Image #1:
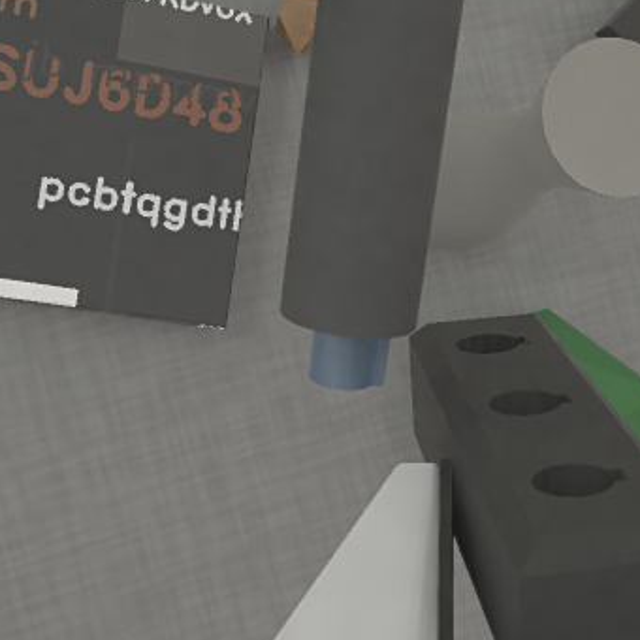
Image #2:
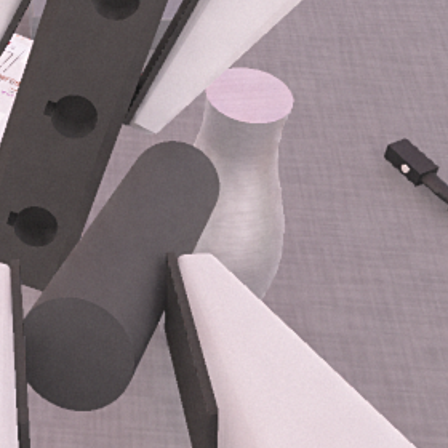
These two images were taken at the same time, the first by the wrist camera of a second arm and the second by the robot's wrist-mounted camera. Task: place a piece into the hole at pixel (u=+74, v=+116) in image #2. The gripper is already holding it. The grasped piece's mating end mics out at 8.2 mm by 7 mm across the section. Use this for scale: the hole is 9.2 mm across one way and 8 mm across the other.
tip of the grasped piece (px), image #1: [340, 379]
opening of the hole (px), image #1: [524, 402]
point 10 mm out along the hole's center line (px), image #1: [521, 315]
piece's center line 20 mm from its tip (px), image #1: [364, 198]
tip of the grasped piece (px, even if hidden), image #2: [182, 170]
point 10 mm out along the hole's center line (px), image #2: [68, 139]
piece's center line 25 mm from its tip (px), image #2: [149, 227]
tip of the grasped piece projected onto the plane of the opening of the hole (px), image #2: [183, 159]
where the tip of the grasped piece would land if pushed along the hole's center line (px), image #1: [342, 418]
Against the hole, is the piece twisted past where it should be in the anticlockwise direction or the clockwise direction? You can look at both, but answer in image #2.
clockwise
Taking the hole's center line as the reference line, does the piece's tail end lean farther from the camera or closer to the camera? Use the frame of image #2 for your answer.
closer
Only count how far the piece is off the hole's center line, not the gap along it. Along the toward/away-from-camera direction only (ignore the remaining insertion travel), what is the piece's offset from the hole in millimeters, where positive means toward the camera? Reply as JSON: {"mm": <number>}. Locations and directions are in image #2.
{"mm": -4.8}
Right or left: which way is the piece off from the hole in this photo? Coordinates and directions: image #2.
It's off to the right.
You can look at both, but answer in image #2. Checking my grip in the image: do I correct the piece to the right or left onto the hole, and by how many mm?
Left, 19.4 mm
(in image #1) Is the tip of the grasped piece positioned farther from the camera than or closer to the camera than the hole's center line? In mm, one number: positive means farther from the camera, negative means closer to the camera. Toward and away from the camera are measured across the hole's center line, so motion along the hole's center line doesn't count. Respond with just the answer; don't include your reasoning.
-1.5
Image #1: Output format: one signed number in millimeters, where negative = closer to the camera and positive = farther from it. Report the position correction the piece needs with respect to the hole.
1.5
